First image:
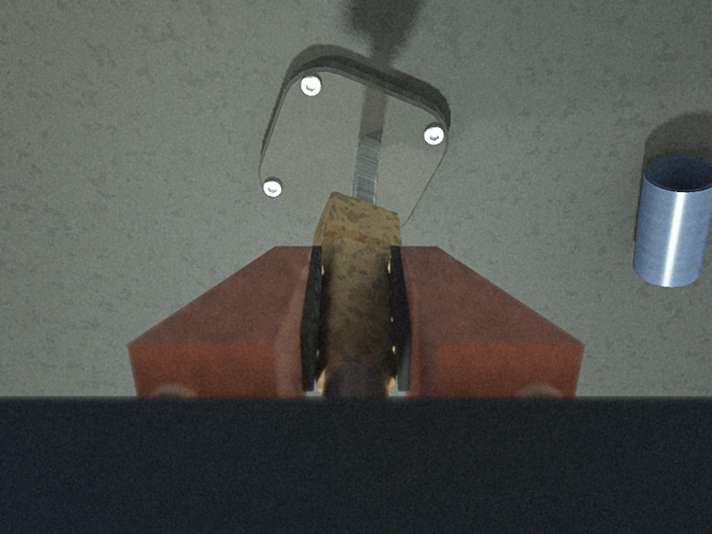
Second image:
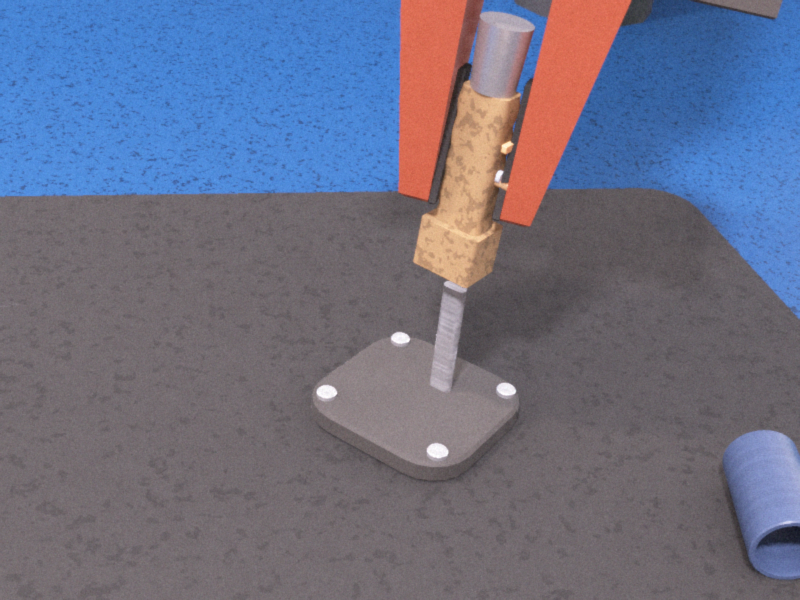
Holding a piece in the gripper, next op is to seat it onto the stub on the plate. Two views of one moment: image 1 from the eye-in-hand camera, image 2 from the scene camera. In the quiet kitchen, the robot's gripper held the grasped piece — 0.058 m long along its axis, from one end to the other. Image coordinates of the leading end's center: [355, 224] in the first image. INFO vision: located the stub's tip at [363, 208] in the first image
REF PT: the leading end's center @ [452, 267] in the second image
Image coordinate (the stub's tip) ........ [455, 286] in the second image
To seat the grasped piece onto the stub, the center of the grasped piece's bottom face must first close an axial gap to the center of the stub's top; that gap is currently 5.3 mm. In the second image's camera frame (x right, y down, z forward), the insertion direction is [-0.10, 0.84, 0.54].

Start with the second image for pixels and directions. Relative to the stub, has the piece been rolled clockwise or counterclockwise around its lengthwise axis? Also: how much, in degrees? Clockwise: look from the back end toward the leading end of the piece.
0°
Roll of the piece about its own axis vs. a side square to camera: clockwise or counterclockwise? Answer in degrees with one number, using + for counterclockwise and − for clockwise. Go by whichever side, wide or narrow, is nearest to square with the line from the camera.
-27
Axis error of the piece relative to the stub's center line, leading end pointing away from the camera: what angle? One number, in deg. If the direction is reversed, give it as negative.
-1
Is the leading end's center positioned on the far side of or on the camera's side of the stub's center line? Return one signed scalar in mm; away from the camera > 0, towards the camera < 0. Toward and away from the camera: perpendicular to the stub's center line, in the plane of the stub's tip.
-0.4
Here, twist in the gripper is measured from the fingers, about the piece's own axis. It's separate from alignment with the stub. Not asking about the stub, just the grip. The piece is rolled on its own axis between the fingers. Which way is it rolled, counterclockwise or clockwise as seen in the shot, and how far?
Clockwise, 22°
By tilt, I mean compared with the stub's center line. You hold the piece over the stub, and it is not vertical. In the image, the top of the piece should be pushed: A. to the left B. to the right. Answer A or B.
A
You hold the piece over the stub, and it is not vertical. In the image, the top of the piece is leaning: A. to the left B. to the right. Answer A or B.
B
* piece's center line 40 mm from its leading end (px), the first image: [355, 368]
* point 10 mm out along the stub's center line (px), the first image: [360, 236]
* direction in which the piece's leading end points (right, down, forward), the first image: [0.00, -0.62, 0.79]
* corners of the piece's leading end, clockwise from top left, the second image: [411, 262], [440, 245], [493, 271], [465, 289]
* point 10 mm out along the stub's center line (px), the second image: [461, 249]
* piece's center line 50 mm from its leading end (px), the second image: [499, 57]
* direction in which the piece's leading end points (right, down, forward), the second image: [-0.16, 0.83, 0.53]
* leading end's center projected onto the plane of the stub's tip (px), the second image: [449, 286]
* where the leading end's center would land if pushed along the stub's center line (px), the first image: [357, 209]
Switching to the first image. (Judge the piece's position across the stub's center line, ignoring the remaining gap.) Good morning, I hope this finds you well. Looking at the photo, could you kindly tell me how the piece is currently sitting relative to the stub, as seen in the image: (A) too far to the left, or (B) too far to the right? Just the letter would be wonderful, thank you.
A
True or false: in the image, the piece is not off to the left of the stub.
False
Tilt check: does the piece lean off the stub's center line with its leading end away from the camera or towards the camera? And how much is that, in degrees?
away, 1°
